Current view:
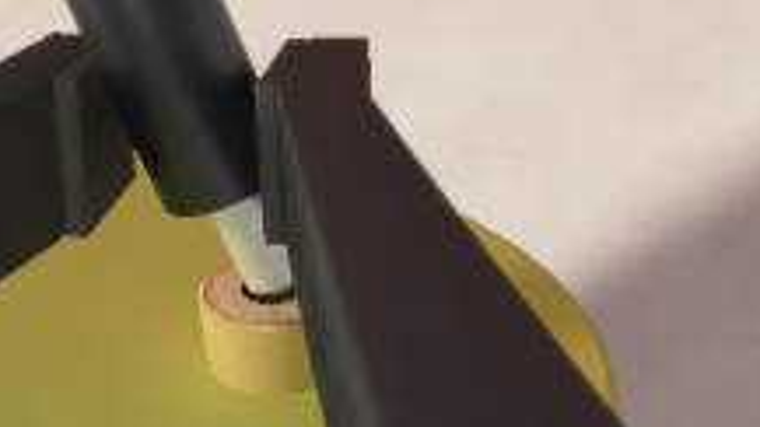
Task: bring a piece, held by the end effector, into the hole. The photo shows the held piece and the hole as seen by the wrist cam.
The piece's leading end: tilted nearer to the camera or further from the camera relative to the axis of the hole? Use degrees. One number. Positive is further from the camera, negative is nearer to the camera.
-5
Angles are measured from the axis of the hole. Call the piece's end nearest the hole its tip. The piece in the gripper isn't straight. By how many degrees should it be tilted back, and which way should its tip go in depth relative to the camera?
5°, tip away from the camera
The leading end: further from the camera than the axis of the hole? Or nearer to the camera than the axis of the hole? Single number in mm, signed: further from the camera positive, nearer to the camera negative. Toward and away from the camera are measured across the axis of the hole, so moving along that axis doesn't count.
-2.3
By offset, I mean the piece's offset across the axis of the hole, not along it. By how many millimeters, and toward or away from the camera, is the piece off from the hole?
2.3 mm toward the camera.
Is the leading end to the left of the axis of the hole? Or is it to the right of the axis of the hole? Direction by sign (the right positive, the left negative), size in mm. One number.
0.5
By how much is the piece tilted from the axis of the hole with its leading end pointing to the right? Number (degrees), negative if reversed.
18
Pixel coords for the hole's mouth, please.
[274, 287]
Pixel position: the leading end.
[279, 282]
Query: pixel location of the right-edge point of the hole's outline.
[308, 284]
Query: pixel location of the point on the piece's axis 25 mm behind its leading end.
[161, 38]
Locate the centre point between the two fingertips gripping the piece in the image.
[210, 109]
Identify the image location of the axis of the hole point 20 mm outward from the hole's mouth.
[253, 89]
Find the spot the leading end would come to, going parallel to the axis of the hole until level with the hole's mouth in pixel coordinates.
[281, 299]
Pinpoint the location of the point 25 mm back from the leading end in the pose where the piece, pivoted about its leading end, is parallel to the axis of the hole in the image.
[253, 25]
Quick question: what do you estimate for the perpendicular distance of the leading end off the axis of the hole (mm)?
2.4 mm
